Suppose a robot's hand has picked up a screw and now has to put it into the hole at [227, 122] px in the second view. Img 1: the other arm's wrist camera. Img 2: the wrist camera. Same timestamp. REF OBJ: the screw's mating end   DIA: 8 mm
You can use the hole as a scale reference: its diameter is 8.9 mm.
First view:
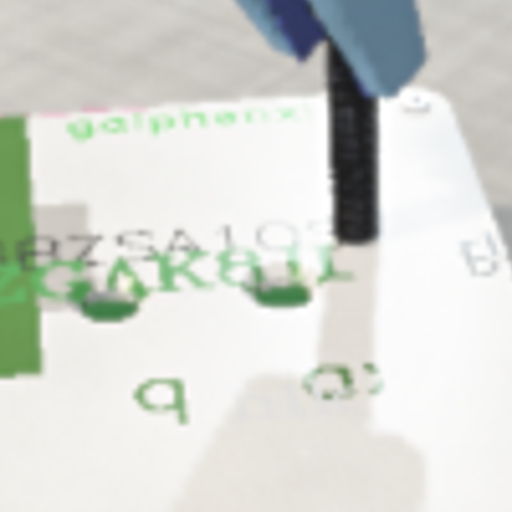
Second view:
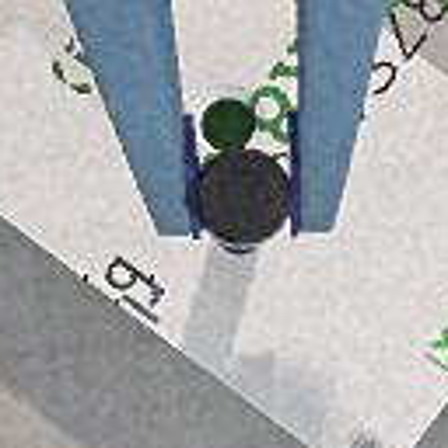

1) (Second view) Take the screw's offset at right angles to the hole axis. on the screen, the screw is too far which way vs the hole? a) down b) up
a
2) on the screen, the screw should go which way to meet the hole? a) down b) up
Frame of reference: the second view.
b
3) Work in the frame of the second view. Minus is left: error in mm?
1.9 mm
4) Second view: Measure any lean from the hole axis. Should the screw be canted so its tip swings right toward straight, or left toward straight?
Right
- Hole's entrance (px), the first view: (282, 285)
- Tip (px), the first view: (356, 233)
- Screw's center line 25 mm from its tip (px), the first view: (352, 82)
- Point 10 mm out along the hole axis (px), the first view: (282, 226)
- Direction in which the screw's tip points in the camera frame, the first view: [0.04, 0.86, 0.50]
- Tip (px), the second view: (239, 230)
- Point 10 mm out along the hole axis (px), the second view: (224, 110)
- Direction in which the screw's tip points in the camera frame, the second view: [-0.03, -0.02, 1.00]
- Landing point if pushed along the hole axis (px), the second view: (239, 231)
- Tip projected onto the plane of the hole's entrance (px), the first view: (356, 234)
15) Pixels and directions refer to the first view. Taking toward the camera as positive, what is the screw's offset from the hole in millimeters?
-13.6 mm
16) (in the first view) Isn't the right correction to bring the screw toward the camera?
Yes
